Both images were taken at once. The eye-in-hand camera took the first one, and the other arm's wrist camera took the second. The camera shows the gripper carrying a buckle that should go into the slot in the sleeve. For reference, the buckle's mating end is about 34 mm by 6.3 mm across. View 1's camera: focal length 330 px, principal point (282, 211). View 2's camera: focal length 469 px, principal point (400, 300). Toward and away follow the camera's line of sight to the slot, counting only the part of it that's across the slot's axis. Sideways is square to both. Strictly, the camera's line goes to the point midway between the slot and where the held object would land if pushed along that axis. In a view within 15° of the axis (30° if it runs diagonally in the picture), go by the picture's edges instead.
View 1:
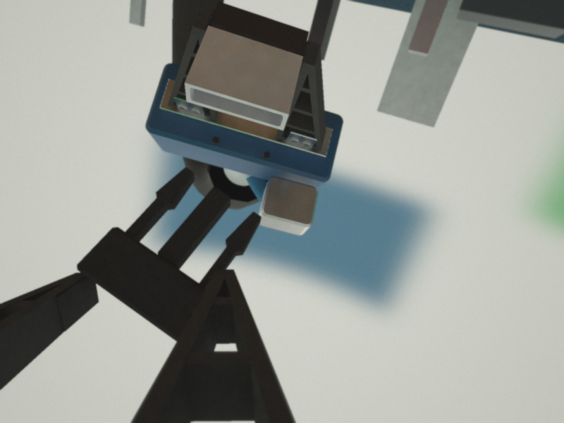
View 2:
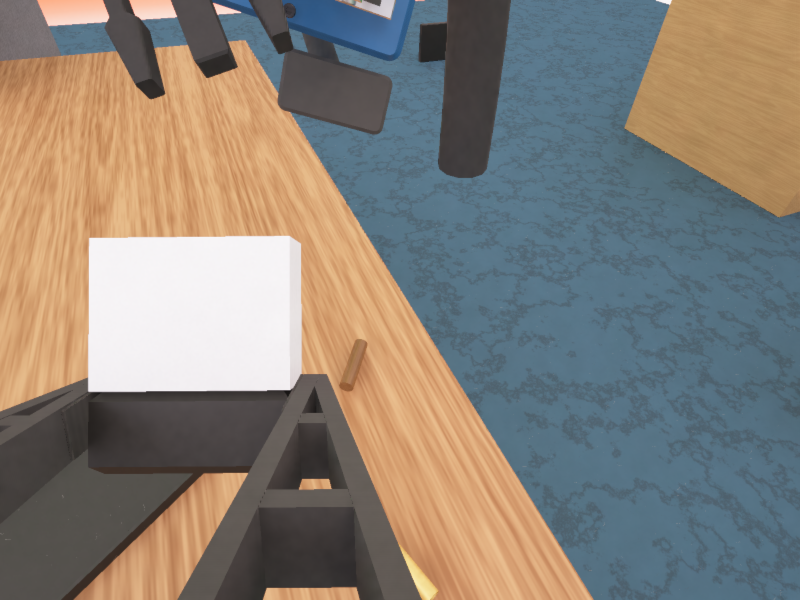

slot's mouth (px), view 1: (236, 107)
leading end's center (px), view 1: (223, 195)
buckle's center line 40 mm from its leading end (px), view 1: (139, 297)
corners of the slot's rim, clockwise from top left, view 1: (189, 87), (283, 115), (280, 127), (190, 100)
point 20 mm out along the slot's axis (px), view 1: (221, 153)
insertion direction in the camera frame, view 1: [0.20, -0.90, 0.38]
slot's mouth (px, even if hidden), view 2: (200, 241)
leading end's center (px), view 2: (217, 66)
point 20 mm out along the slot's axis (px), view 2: (200, 141)
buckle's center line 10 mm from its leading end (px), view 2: (199, 19)
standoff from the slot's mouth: 34.0 mm
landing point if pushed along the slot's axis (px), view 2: (217, 239)
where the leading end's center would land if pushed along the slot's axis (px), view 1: (247, 115)

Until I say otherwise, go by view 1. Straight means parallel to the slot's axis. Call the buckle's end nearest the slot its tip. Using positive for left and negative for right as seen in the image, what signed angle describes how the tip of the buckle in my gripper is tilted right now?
-21°

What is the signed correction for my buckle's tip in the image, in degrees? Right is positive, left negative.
-21°

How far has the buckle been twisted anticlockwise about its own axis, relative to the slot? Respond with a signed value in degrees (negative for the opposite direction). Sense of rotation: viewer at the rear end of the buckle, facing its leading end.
4

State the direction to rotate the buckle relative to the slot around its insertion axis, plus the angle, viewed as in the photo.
clockwise, 4°

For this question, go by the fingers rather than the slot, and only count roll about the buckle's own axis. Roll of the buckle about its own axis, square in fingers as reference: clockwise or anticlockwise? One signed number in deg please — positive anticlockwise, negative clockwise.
-12

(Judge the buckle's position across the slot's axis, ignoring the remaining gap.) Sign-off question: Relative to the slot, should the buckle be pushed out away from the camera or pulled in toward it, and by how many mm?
In toward the camera, 1.8 mm

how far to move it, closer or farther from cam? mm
closer, 1.8 mm

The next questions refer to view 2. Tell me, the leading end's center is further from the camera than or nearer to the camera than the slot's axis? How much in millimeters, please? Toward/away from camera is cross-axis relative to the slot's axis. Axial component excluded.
nearer, 3.7 mm

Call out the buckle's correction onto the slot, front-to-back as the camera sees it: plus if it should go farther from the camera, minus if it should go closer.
+3.7 mm
